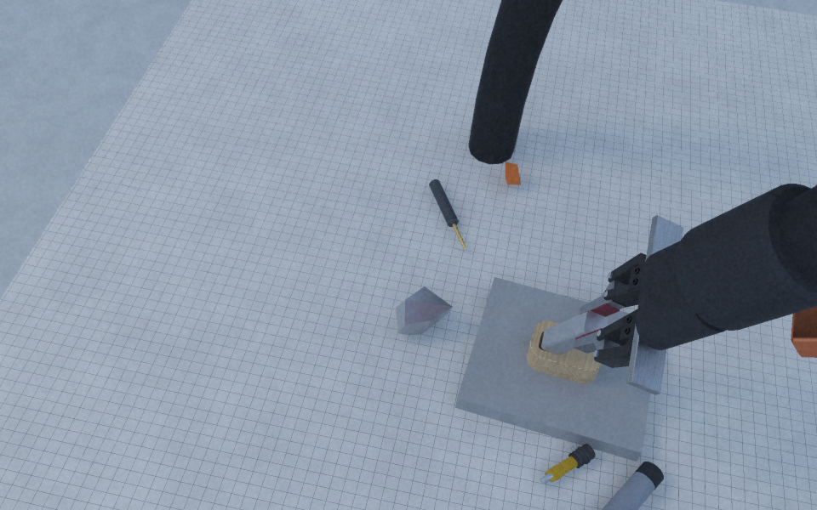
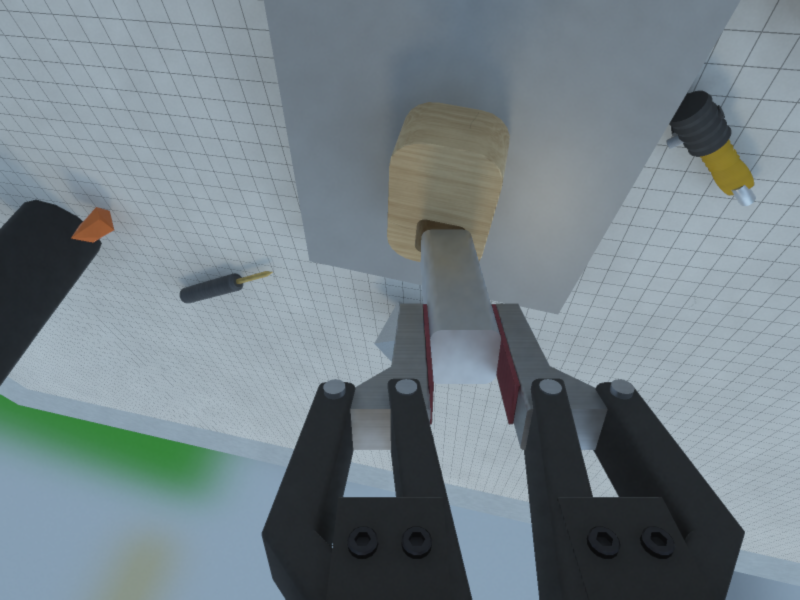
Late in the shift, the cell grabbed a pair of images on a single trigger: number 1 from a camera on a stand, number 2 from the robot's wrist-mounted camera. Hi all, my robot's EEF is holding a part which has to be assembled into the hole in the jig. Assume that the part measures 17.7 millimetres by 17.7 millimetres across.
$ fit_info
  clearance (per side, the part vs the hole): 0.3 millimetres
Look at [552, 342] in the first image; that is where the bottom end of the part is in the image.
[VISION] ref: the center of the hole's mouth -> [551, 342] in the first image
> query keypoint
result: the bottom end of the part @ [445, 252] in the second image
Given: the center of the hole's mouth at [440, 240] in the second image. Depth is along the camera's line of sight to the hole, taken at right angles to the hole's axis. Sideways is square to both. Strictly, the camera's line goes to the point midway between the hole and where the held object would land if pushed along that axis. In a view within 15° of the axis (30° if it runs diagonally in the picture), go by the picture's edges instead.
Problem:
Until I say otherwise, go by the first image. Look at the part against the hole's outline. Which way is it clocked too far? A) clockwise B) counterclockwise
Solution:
B

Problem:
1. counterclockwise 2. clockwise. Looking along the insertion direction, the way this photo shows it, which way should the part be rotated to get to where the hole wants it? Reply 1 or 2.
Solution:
2

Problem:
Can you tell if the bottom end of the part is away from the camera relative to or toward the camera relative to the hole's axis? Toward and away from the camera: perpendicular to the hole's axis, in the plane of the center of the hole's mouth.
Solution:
toward

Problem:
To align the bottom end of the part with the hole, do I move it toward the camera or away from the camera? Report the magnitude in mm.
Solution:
away, 3.0 mm

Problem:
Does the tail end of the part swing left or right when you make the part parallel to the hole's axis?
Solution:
left

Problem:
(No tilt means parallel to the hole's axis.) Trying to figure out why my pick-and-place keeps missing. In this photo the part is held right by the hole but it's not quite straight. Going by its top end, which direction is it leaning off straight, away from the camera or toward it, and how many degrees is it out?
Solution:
Toward the camera, 10°

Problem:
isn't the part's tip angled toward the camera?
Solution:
no
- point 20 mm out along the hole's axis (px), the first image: [555, 328]
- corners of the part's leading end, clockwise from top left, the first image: [545, 327], [564, 335], [560, 356], [540, 348]
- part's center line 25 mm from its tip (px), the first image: [569, 335]
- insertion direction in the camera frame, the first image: [-0.04, 0.61, 0.79]
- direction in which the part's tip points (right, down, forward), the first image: [-0.37, 0.30, 0.88]
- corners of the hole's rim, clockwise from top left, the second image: [417, 217], [468, 228], [461, 260], [414, 250]
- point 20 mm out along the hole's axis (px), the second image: [429, 283]
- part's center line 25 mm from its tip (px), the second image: [451, 288]
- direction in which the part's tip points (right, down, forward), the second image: [0.00, -0.53, 0.85]
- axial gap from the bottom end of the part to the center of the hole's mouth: 5.7 mm
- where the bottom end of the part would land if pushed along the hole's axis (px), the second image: [448, 240]
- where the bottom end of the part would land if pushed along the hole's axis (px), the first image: [551, 345]

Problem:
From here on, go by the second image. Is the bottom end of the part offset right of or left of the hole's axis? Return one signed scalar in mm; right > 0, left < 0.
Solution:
3.0

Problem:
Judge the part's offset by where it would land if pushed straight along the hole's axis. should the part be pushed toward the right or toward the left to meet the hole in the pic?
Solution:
toward the left
